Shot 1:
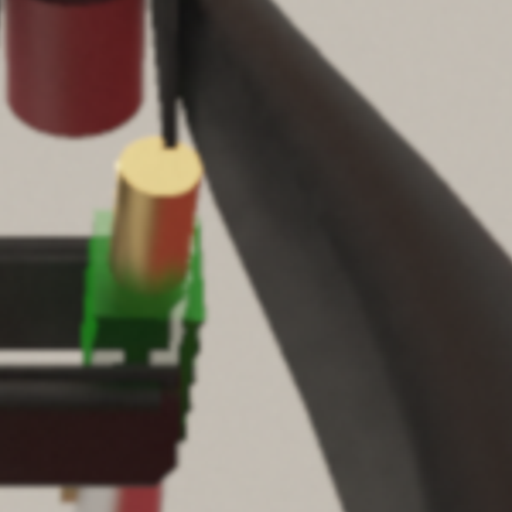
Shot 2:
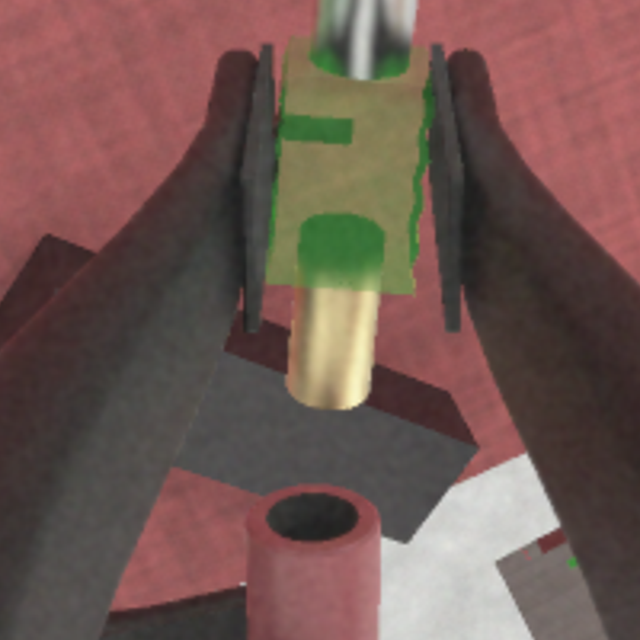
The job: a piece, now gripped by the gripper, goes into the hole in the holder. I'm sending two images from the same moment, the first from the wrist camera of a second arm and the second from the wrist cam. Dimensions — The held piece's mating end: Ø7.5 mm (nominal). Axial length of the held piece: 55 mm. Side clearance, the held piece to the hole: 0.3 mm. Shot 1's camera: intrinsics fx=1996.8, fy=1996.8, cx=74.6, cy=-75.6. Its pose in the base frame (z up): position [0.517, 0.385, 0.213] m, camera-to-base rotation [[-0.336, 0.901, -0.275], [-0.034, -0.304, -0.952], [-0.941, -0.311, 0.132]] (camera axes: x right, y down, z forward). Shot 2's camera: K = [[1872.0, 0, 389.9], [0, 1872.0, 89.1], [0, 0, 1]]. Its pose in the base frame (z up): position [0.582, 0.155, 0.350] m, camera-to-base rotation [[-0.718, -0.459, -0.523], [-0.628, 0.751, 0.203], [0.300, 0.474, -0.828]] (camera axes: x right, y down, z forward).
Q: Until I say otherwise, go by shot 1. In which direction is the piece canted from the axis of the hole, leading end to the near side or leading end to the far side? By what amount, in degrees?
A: Near side, 5°

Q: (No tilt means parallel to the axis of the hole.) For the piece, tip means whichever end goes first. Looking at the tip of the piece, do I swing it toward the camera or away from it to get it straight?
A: Away

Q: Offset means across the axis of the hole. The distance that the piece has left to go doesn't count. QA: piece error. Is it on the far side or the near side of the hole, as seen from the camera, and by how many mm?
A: Far side, 1.5 mm

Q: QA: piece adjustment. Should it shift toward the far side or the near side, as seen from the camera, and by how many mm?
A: Near side, 1.5 mm

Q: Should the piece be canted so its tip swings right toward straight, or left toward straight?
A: Left

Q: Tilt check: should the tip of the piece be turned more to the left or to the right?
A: left

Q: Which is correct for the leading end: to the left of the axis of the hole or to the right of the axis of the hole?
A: Right

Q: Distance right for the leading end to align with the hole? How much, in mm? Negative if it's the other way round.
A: -7.4
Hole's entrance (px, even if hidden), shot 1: (75, 97)
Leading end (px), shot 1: (160, 165)
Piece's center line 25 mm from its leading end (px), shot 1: (137, 350)
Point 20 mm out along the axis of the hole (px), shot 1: (75, 272)
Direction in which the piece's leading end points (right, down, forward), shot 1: [0.06, -0.78, -0.62]
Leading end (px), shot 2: (327, 388)
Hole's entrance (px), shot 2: (312, 516)
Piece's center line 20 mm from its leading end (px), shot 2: (347, 186)
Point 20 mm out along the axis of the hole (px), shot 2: (310, 307)
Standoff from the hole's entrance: 8.5 mm
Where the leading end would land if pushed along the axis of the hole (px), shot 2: (328, 473)
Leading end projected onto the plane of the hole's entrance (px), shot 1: (162, 88)

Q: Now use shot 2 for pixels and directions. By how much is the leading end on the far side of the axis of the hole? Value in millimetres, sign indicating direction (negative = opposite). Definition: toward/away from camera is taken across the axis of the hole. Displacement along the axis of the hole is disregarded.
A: 7.4

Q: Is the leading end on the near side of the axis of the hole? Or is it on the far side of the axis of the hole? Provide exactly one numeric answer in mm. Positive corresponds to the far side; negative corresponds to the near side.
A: 7.4
